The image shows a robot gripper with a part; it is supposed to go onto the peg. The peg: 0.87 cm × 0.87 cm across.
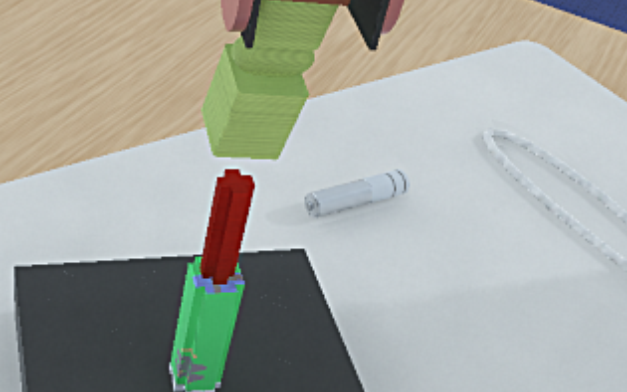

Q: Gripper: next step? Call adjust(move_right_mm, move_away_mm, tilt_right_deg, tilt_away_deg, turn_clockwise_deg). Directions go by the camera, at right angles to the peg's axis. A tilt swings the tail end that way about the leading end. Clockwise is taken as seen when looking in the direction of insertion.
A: adjust(1.7, -5.0, -8, 4, -1)

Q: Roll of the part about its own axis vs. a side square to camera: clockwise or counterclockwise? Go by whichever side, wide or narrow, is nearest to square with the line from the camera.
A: Counterclockwise

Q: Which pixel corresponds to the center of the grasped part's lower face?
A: (239, 133)

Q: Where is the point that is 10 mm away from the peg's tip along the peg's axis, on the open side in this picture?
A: (242, 149)

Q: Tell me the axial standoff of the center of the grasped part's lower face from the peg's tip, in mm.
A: 10.6 mm

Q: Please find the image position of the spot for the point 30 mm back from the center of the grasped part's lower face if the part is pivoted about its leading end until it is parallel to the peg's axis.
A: (261, 28)

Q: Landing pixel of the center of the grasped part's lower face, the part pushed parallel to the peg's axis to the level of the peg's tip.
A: (232, 166)
